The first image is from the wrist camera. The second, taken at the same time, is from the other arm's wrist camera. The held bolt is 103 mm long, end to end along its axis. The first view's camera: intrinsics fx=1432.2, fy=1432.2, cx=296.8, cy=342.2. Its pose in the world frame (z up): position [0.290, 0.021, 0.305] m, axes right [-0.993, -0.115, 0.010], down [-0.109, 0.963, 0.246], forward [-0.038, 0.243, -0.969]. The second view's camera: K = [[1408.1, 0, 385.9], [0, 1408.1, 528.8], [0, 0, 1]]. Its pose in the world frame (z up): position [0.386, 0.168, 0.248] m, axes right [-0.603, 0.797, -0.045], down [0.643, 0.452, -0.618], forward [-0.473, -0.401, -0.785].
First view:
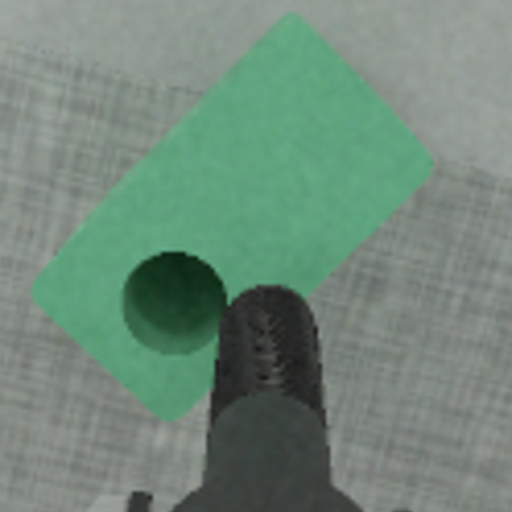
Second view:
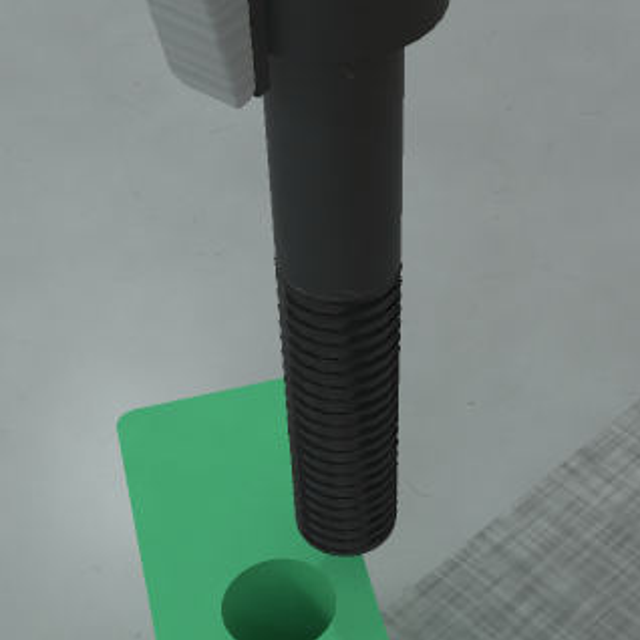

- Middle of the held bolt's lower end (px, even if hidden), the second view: (346, 517)
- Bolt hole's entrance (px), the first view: (174, 304)
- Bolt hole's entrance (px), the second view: (278, 604)
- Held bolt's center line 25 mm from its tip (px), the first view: (268, 379)
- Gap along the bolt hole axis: 6 mm
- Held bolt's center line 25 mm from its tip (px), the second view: (342, 408)
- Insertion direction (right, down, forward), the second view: [0.04, 0.62, 0.78]
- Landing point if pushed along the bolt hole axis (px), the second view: (348, 541)
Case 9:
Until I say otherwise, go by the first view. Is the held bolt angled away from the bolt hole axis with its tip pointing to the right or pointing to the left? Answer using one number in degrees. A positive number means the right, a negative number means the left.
0
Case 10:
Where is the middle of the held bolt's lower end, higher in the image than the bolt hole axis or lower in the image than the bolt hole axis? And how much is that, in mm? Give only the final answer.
3 mm lower
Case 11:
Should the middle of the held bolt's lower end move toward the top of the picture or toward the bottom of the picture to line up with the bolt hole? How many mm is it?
3 mm up
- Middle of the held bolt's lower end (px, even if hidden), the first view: (268, 329)
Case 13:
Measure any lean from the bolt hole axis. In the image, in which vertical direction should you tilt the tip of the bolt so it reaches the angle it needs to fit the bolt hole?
Down
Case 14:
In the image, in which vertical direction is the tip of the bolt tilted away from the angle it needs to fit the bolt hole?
Up
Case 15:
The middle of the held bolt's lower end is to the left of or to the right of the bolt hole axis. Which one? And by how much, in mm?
15 mm right
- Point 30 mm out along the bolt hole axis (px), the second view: (255, 476)
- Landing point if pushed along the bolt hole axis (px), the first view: (268, 321)
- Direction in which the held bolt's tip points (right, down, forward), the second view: [0.00, 0.60, 0.80]
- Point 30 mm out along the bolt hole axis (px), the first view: (159, 349)
